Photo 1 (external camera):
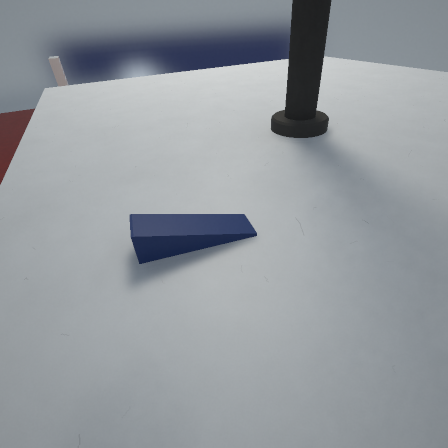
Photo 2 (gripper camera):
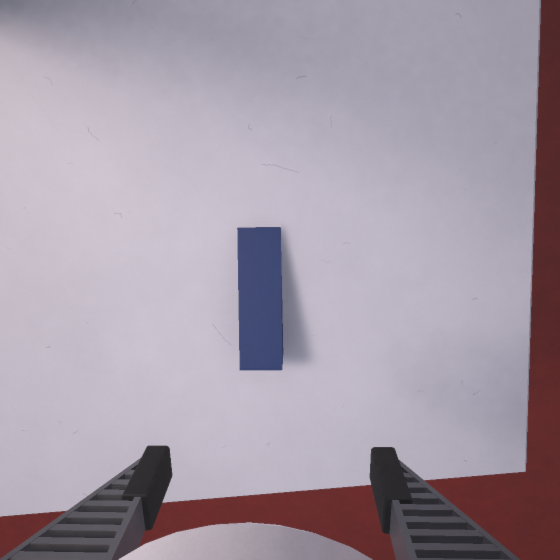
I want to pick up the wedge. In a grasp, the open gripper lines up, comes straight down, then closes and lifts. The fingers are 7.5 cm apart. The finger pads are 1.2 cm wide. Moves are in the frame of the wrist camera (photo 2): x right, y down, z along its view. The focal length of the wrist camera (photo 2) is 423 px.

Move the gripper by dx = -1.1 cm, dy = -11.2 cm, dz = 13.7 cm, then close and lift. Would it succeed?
No

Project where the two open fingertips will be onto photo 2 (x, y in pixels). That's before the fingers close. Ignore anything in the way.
(206, 218) and (312, 216)

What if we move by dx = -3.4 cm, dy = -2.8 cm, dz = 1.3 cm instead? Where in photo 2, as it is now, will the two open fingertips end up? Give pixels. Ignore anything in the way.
(95, 379) and (278, 379)

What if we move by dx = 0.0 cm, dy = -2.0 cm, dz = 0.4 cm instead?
(173, 405) and (367, 406)

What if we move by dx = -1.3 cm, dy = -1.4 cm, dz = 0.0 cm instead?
(137, 425) and (335, 426)

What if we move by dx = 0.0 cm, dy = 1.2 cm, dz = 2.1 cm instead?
(184, 467) and (359, 468)
